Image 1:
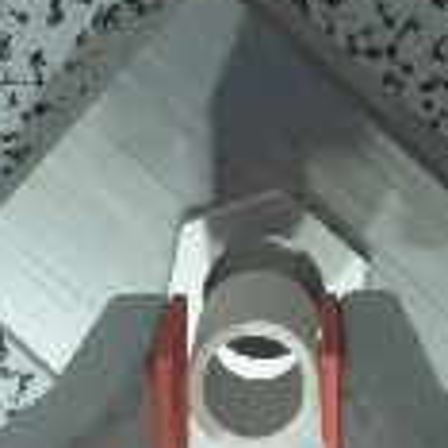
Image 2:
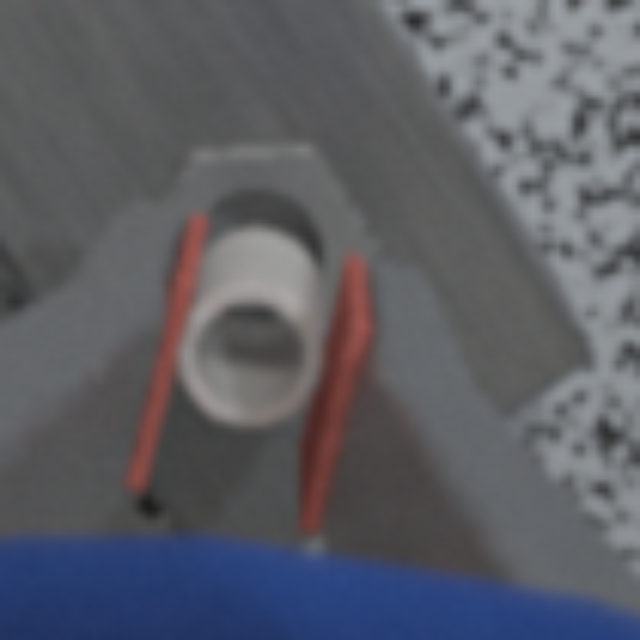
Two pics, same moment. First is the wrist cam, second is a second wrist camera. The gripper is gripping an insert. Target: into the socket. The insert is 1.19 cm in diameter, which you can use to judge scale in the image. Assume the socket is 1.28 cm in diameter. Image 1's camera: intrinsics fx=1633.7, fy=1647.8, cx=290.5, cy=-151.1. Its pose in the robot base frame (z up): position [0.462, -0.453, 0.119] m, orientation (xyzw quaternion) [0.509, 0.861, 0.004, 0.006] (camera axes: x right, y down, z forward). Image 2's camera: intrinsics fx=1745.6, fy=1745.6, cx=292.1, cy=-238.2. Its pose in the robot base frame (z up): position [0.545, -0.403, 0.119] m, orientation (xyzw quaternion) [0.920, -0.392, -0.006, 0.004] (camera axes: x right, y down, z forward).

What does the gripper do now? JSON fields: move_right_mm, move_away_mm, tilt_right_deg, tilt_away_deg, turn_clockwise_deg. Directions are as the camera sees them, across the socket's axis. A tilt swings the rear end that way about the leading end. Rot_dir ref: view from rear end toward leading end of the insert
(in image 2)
{"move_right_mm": -0.2, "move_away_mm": -0.1, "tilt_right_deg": 0, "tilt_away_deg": 0, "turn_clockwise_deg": 0}
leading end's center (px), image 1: [258, 332]
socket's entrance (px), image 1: [263, 297]
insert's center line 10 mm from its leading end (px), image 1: [255, 366]
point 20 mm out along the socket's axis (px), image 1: [258, 360]
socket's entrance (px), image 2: [256, 254]
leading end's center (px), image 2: [255, 295]
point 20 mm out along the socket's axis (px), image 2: [250, 324]
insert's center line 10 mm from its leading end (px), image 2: [251, 333]
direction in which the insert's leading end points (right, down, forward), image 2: [0.01, -0.01, 1.00]
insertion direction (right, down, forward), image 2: [0.01, -0.01, 1.00]
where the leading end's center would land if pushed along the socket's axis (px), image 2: [258, 256]
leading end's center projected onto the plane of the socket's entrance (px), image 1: [261, 296]
